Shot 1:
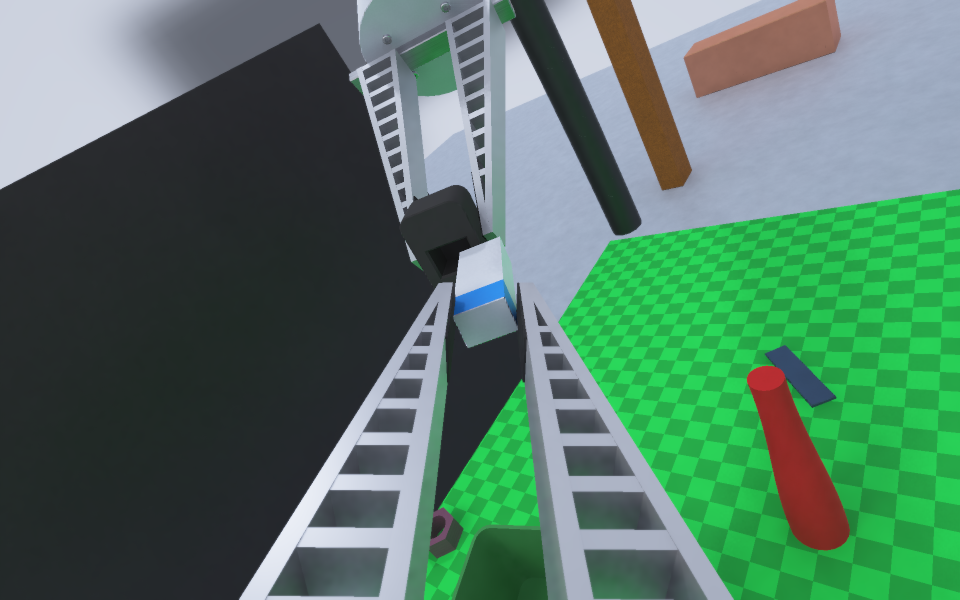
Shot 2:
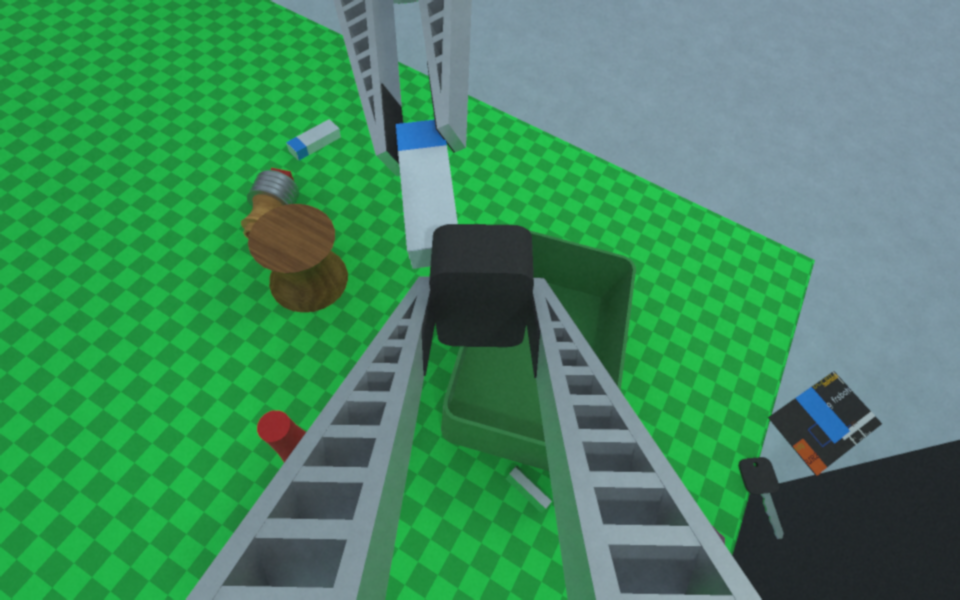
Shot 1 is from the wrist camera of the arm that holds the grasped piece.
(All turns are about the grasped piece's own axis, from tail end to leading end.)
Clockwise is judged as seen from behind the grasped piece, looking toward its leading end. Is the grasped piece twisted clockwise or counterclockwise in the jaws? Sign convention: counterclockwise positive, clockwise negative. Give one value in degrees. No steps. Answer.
22.6
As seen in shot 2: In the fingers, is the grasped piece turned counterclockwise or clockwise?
Clockwise
